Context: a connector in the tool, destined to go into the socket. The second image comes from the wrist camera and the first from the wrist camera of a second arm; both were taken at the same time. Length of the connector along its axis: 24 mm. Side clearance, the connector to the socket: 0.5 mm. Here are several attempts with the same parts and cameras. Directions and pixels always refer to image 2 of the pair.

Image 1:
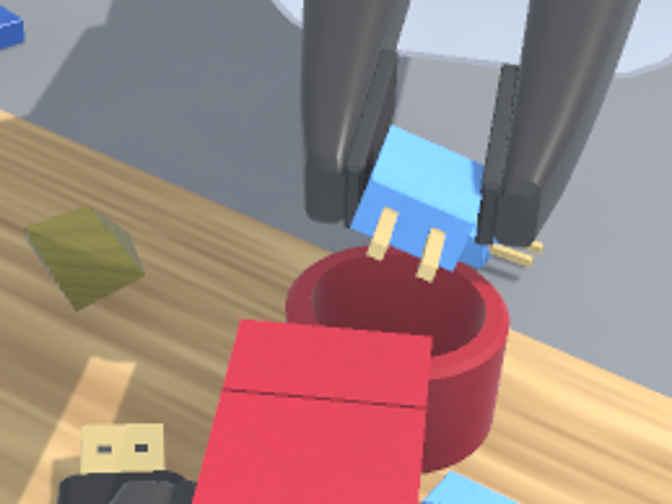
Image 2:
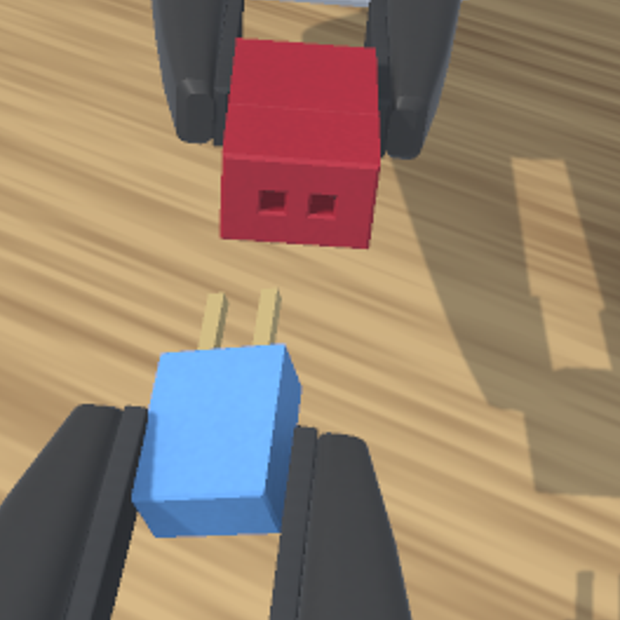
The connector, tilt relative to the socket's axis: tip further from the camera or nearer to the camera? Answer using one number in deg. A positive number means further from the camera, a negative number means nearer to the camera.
-9
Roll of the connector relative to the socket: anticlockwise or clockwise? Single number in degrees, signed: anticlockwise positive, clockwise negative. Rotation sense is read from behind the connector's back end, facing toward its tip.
+17
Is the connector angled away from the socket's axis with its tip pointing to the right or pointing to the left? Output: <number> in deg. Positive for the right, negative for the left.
+4
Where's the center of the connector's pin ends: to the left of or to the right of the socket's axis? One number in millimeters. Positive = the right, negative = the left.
-5

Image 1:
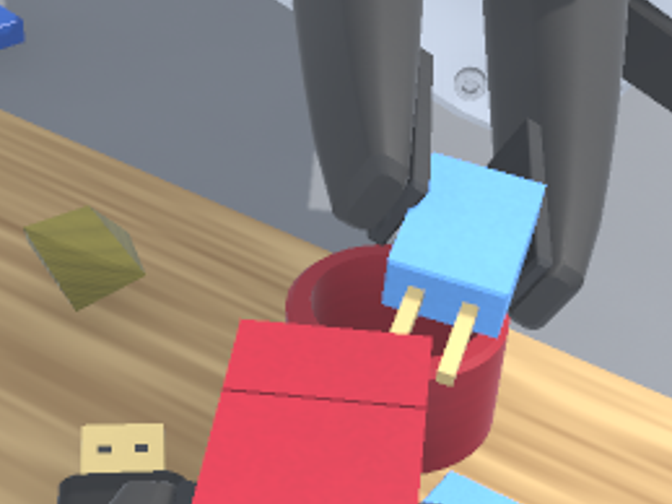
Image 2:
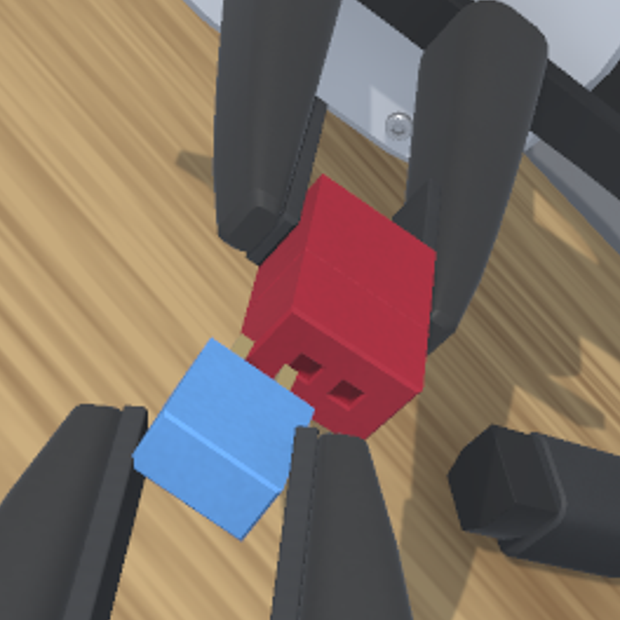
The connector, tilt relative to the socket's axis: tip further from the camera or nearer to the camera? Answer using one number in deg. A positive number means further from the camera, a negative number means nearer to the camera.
+16
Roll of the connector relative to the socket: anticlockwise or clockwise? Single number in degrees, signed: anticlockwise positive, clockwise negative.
+5
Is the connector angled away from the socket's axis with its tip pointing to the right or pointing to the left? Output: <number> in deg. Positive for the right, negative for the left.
+6
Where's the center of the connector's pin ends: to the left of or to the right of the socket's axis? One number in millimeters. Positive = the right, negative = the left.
-6

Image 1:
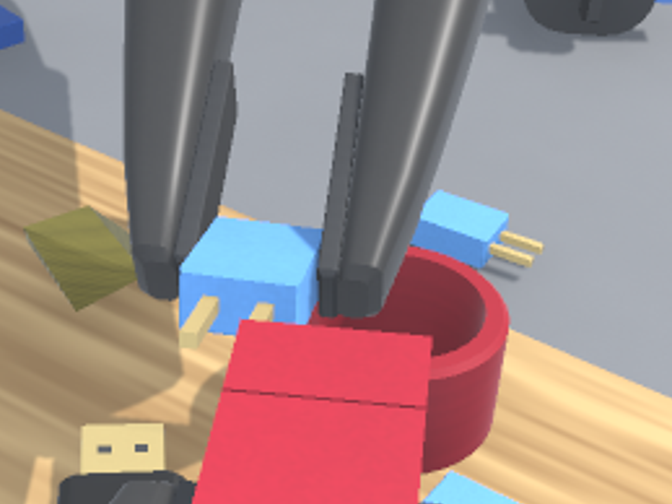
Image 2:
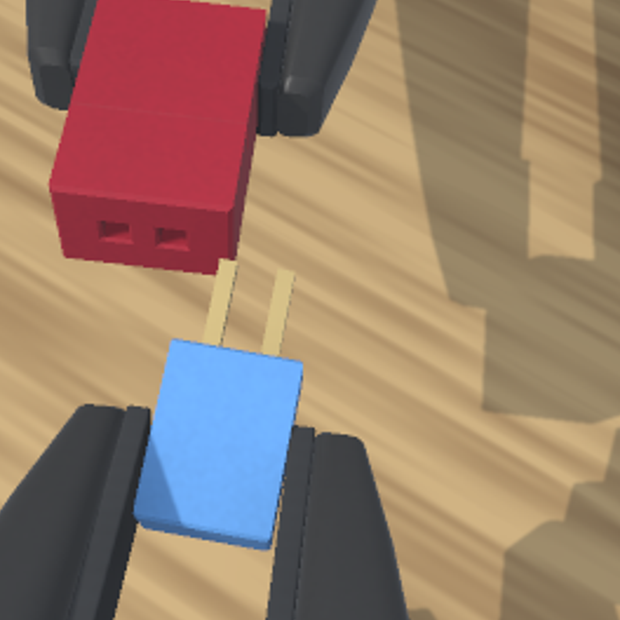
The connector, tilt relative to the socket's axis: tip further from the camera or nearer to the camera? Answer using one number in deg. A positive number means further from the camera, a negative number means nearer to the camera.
-14
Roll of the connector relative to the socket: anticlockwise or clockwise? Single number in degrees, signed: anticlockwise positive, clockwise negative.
0
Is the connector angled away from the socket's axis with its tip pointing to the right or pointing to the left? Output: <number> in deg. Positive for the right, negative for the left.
+2
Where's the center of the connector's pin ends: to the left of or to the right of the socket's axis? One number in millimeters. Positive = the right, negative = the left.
+10

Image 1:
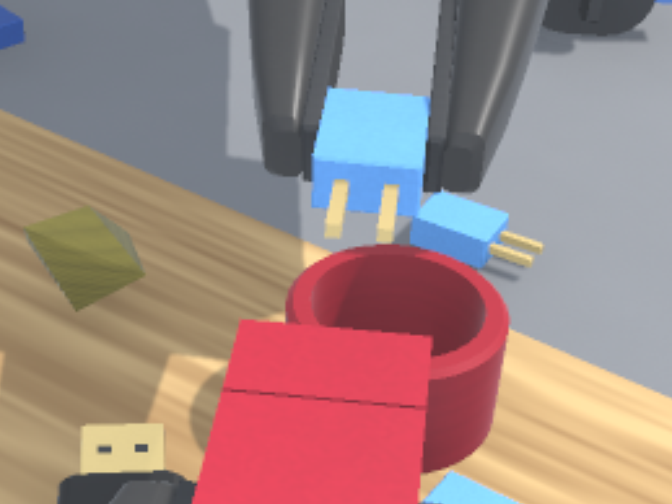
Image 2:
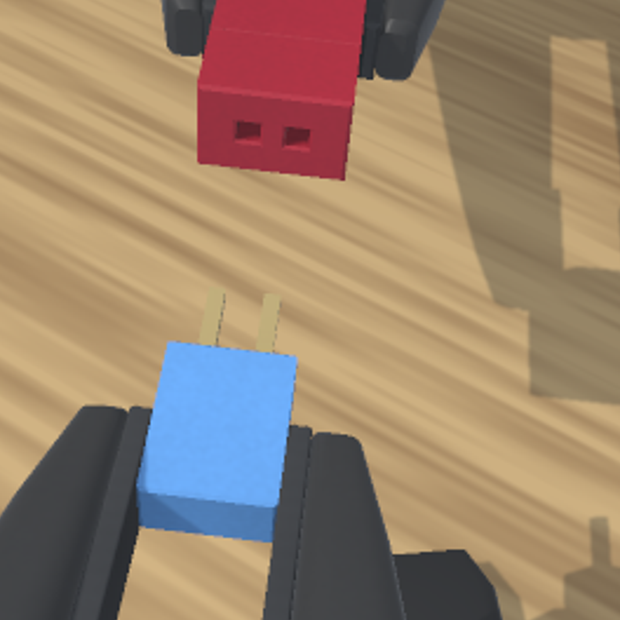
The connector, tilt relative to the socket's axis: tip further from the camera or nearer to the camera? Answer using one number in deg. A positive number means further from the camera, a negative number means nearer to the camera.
0
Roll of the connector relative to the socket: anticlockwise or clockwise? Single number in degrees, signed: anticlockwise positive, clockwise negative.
0
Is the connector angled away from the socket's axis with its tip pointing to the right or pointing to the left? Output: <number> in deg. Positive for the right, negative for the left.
0
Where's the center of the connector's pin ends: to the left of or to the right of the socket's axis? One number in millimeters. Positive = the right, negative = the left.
0

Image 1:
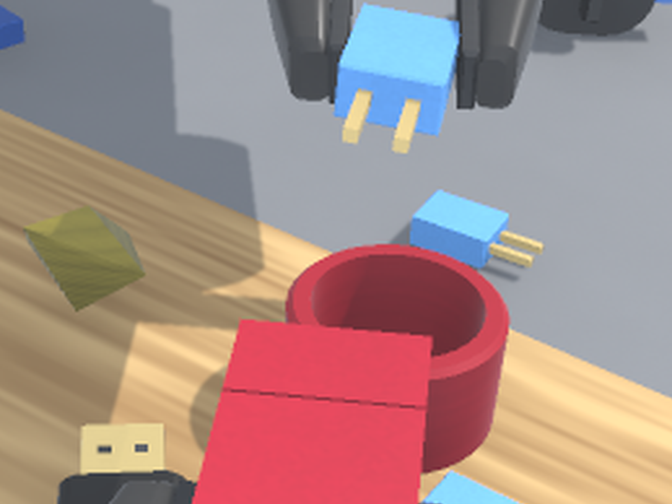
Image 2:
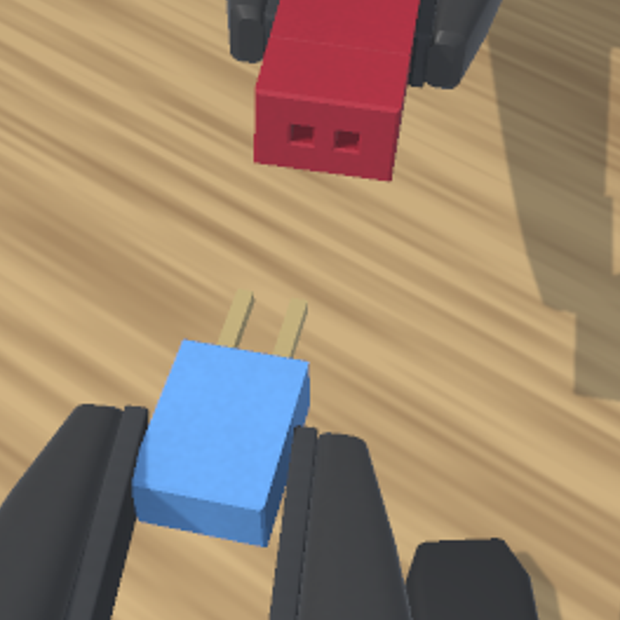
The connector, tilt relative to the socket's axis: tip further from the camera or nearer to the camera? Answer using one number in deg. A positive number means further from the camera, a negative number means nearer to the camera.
-1
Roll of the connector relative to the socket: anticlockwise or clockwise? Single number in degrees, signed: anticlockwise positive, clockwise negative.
+4
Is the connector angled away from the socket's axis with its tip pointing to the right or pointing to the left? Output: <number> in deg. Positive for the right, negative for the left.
+5
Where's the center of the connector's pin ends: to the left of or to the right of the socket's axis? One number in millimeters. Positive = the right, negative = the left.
-1

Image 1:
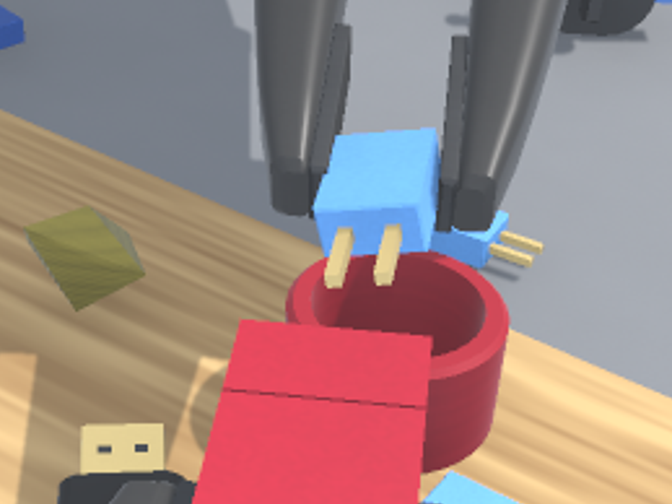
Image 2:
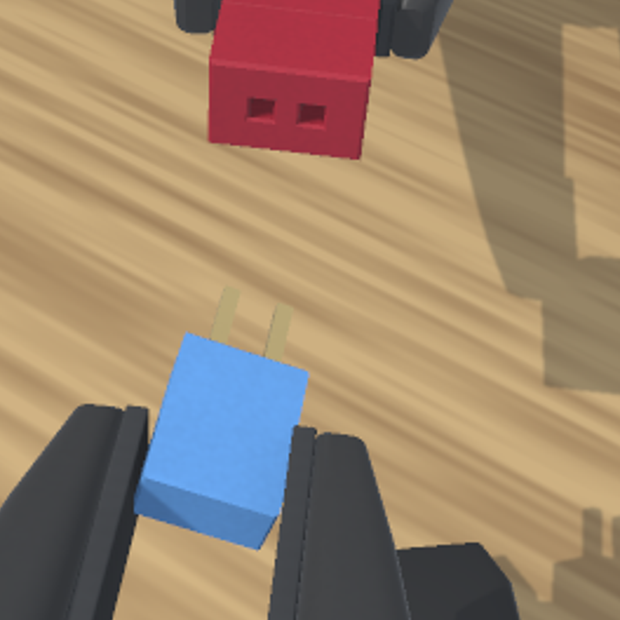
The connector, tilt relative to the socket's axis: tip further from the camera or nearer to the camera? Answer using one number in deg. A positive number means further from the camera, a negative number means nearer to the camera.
+2
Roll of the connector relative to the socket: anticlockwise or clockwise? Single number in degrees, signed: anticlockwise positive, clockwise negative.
-13
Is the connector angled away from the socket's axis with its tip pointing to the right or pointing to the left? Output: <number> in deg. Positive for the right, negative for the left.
+4
